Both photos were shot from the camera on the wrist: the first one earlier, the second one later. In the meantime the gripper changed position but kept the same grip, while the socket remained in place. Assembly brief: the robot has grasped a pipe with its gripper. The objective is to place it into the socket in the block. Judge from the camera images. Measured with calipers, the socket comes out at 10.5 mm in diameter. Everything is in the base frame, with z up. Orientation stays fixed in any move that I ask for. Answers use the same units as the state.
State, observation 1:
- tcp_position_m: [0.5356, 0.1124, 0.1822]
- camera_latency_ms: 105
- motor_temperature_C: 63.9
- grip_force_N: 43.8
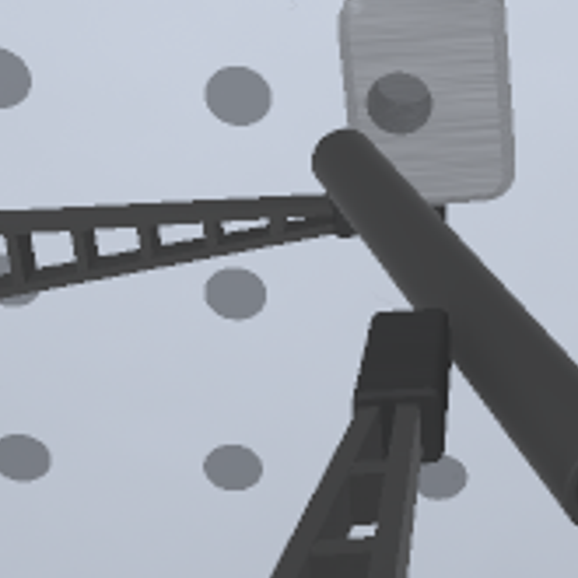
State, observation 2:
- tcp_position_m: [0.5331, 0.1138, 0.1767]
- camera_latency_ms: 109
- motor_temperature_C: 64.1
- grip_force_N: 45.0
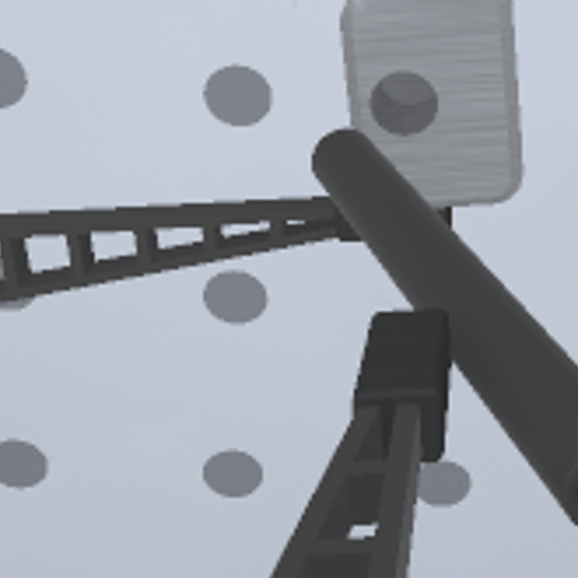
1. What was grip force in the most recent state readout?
45.0 N
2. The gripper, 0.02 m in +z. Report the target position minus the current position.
[0.0000, 0.0000, 0.0200]
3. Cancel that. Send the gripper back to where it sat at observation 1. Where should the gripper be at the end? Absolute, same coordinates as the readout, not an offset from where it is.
[0.5356, 0.1124, 0.1822]
